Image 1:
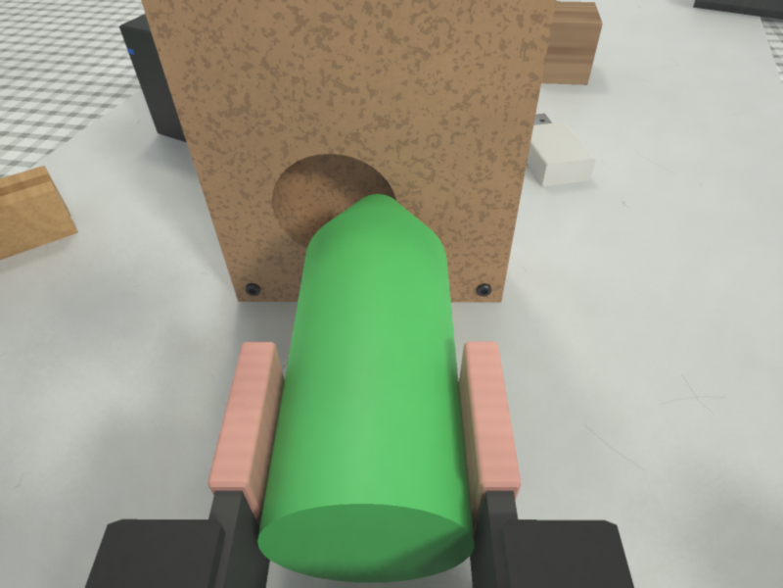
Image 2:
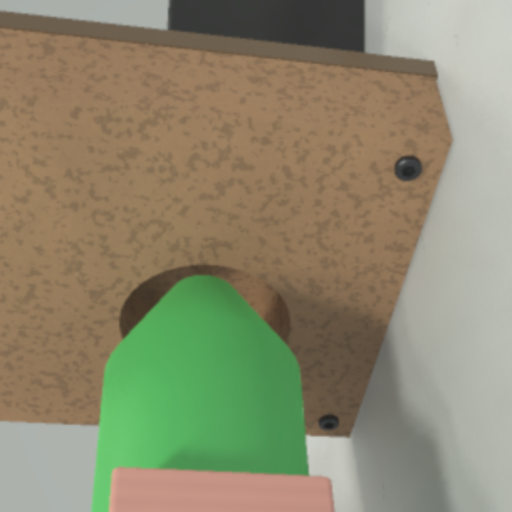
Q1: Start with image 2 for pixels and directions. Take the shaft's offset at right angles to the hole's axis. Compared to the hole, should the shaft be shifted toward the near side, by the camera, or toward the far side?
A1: Toward the far side, 10.6 mm.
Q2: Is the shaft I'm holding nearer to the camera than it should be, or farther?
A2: It's nearer than it should be.
